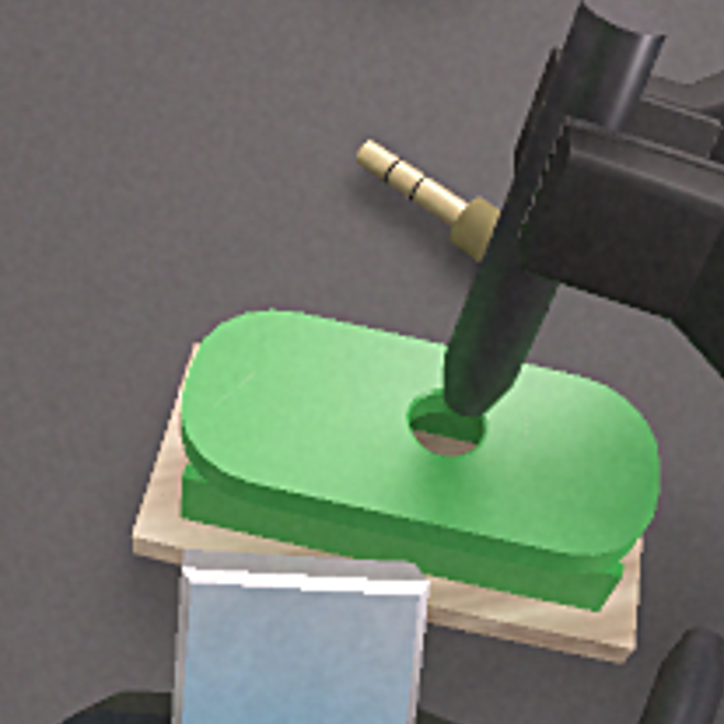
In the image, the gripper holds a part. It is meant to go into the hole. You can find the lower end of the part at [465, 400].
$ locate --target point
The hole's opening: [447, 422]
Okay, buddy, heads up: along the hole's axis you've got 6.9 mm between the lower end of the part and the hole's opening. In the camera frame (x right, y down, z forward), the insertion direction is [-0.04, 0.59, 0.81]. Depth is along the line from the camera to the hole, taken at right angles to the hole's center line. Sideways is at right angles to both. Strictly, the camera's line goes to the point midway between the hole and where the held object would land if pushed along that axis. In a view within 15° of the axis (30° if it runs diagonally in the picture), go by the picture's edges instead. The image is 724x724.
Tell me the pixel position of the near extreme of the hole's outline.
[437, 451]

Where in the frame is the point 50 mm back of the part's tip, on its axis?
[571, 149]

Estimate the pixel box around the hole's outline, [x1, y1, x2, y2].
[409, 391, 484, 453]

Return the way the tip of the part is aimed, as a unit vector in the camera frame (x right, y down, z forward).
[-0.18, 0.71, 0.68]

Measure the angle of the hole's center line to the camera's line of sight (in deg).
37°

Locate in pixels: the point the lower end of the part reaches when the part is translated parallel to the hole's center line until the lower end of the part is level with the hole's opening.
[457, 423]

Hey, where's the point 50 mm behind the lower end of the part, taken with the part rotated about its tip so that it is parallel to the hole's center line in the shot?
[538, 183]

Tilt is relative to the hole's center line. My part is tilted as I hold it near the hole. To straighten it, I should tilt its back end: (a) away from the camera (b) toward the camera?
b

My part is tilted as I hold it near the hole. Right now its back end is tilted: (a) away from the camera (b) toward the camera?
a

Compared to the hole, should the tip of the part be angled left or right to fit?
Right.
